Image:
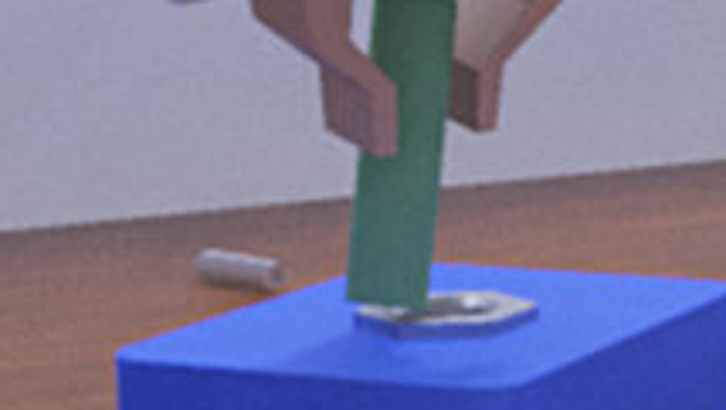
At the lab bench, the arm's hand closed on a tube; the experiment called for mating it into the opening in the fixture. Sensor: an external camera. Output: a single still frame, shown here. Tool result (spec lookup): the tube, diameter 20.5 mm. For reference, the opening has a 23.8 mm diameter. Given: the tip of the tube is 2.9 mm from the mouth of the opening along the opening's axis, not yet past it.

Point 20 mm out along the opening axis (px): (443, 226)
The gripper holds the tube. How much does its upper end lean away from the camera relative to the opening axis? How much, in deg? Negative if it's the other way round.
7
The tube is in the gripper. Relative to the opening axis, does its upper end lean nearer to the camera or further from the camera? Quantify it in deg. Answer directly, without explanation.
Further, 7°
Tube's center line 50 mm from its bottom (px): (406, 98)
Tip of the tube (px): (385, 304)
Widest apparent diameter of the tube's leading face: 85 px
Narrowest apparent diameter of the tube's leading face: 6 px
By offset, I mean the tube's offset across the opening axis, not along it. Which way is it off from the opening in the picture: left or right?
Left
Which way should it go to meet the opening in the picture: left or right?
Right
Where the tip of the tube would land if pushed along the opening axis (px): (386, 316)
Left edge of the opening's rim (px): (397, 308)
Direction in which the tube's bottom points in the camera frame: [-0.10, 0.99, 0.03]
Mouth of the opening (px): (446, 307)
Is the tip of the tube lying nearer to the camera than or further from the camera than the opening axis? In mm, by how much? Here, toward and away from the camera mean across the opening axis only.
Can't tell exactly from this view: somewhere between 14.0 mm nearer and 5.0 mm further. A closer look or another angle would help.
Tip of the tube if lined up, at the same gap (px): (446, 295)
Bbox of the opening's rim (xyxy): [398, 298, 494, 316]
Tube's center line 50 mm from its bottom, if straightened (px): (378, 99)
